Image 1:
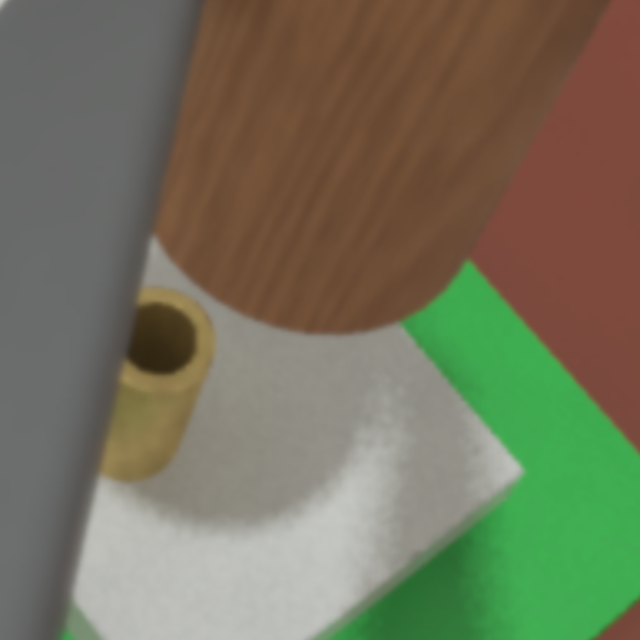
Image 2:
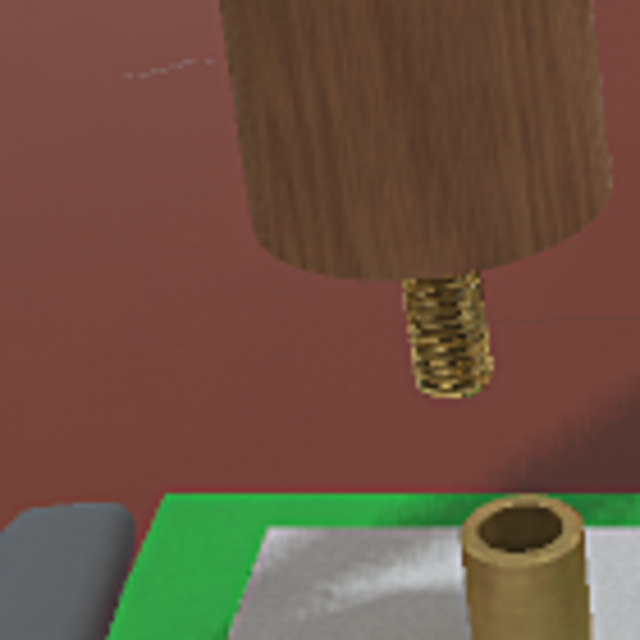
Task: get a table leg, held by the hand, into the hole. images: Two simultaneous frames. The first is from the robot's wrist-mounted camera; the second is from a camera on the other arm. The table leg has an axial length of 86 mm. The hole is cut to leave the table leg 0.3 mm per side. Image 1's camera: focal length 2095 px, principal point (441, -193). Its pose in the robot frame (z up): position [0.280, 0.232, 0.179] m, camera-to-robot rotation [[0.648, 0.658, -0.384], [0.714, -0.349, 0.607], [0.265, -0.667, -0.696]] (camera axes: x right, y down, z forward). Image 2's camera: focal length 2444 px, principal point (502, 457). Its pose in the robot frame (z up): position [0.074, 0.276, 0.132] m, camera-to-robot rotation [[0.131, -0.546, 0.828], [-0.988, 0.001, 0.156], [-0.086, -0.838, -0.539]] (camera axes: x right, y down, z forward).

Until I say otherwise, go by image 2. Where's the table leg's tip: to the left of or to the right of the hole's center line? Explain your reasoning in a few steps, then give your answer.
Tip at (454, 380), hole at (521, 526)
Gap along the axis ≈ 10.8 mm
Pushed straight in, it lands at (467, 498)
Its miss has a component of 49.8 px to the left
Scale that way ≈ 12.83 px/mm
Offset = 49.8 / 12.83 = 3.9 mm
So: Left

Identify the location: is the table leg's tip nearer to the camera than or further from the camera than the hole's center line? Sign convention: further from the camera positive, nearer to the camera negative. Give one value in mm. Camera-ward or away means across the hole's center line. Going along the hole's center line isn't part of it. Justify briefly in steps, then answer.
Image 2: tip at (454, 380), hole at (521, 526)
Image 1: tip at (259, 275), hole at (158, 336)
Let g be the gap along the axis, d the offset away from image 2's camera, and s the offset to the right in image 2
s ≈ -3.9 mm
In image 2 it looks 11.6 mm out along the axis: 0.83 g + 0.56 d + 0.01 s = 11.6
In image 1 it looks 5.9 mm across the axis (right is positive): 0.91 d - 0.42 s = 5.9
Solving: g = 10.9 mm, d = 4.7 mm
So: 4.7

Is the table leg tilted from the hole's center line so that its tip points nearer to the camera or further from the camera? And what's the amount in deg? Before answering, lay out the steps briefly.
If it were straight, the table leg would be seen about 59° from end-on
It's seen about 61° from end-on
Its back end leans 61 - 59 = 2° further from the camera, so its tip points nearer to the camera
So: 2° nearer

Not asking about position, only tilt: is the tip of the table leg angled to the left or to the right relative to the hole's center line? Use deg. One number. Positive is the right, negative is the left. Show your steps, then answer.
Tip at (454, 380)
20 mm back along its center line: (423, 139)
If it were straight, that would be at (427, 143)
The difference has a component of 4.0 px to the left
At about 13.88 px/mm, that's 4.0 / 13.88 = 0.3 mm
Its back end leans asin(0.3 / 20) = 1° that way, so its tip points to the right
So: 1

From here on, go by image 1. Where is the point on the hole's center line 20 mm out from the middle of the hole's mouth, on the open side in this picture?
(204, 205)

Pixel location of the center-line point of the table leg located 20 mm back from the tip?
(325, 136)

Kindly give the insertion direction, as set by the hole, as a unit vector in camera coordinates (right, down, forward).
[-0.26, 0.67, 0.70]

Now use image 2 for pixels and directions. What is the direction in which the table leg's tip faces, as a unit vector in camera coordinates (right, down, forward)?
[0.10, 0.85, 0.51]

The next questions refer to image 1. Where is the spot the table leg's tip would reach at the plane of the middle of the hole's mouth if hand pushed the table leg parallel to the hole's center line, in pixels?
(232, 343)
